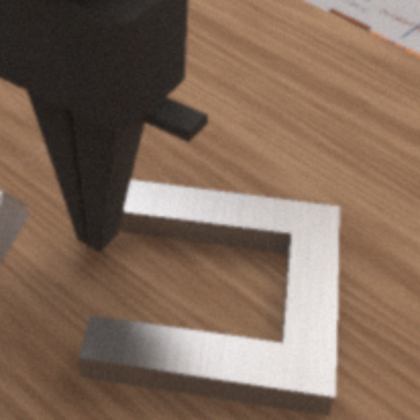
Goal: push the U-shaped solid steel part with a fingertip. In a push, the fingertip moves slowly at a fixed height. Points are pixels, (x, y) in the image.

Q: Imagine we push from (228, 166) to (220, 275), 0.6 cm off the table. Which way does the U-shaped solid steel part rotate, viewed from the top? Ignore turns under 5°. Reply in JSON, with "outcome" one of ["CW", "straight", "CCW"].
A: {"outcome": "CCW"}

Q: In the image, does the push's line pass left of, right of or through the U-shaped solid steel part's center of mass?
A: Left of it

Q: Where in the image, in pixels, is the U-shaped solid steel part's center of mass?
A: (239, 289)

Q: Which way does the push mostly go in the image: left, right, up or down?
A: down
